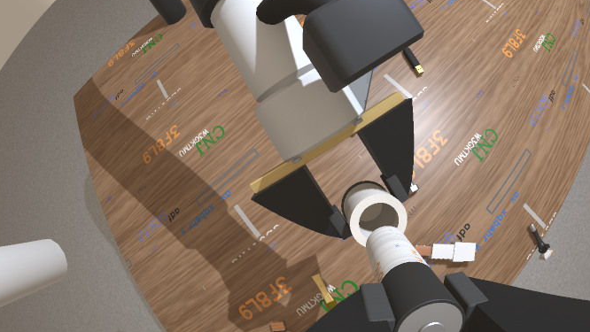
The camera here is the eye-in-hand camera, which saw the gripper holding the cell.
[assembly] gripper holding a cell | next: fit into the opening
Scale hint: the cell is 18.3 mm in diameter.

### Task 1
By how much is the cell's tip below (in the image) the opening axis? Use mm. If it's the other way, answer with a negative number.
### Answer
6
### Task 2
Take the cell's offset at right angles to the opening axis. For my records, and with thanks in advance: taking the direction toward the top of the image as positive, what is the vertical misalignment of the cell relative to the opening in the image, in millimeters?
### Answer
-6 mm
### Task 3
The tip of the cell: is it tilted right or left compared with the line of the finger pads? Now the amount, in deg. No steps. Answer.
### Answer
3° right
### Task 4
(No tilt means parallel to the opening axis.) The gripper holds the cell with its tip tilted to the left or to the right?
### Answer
The tip is tilted to the right.
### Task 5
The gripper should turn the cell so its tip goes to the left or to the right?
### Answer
So the tip goes to the left.
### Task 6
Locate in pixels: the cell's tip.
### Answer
(385, 244)
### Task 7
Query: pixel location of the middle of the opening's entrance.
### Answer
(379, 222)
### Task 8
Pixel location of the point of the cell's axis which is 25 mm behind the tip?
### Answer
(397, 267)
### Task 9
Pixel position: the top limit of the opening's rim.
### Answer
(379, 202)
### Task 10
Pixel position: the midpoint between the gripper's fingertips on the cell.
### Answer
(411, 295)
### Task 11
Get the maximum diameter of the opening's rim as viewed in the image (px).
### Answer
41
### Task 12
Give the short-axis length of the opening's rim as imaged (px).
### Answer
37
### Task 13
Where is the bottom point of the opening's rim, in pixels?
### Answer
(378, 241)
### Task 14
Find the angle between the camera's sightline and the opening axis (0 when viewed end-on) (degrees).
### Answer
20
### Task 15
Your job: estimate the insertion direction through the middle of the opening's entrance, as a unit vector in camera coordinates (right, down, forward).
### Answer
[0.00, 0.13, 0.99]
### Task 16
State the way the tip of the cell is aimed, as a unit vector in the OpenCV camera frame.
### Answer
[0.04, 0.13, 0.99]
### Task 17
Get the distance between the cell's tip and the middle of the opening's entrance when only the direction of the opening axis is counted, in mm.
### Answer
18
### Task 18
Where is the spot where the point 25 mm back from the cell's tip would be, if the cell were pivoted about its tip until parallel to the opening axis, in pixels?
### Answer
(400, 266)
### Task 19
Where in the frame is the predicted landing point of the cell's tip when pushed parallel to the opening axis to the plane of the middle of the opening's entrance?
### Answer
(378, 233)
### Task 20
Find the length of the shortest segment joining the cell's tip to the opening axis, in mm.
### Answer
6
